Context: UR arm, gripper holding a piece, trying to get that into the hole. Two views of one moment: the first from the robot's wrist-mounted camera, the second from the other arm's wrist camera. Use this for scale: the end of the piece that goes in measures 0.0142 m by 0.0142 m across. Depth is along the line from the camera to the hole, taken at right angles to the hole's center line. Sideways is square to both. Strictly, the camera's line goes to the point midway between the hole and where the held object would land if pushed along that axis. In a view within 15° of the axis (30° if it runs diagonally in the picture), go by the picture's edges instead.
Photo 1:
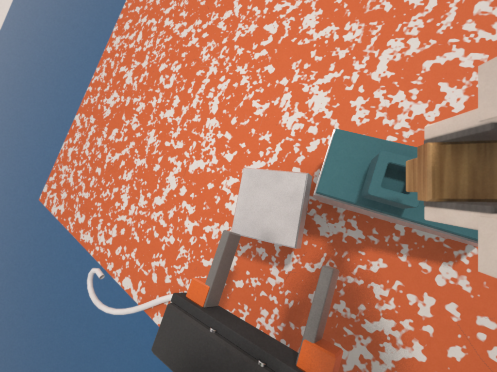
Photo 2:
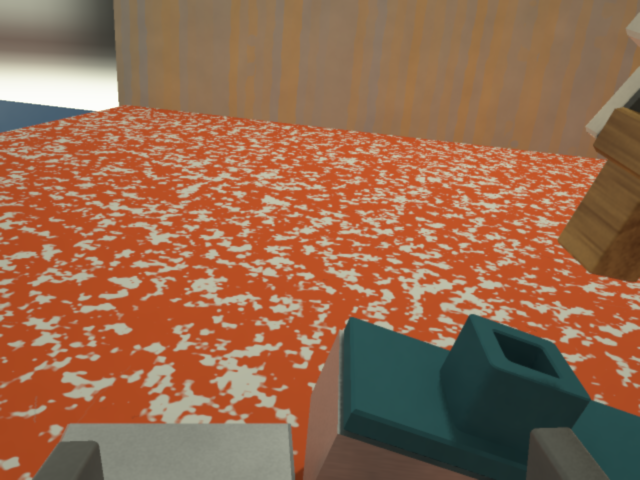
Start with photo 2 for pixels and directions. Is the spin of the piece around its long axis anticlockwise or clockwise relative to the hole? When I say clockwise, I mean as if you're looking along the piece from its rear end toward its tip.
anticlockwise
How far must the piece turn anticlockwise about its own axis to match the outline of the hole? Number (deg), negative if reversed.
-17
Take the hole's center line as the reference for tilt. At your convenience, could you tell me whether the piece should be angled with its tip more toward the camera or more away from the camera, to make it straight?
Toward
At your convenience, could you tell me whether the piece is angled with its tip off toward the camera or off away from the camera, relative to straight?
Away
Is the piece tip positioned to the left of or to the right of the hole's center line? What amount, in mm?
3 mm right
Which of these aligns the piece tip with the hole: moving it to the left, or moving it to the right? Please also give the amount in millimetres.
3 mm left
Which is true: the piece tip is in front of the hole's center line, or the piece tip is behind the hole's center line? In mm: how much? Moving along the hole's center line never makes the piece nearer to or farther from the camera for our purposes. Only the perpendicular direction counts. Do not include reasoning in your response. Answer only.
2 mm in front
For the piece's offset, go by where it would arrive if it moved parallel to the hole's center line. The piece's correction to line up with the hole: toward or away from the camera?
Away
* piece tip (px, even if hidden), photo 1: [422, 176]
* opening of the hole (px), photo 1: [399, 178]
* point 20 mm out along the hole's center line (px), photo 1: [413, 172]
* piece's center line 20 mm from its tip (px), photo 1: [443, 173]
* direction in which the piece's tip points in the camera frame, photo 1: [0.26, 0.01, 0.97]
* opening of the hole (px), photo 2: [526, 352]
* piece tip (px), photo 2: [594, 262]
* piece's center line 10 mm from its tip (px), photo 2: [618, 226]
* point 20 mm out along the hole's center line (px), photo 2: [564, 288]
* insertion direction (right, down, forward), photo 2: [-0.34, 0.87, 0.35]
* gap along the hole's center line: 29 mm
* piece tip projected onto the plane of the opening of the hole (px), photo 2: [534, 360]
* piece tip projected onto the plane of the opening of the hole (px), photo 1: [400, 184]
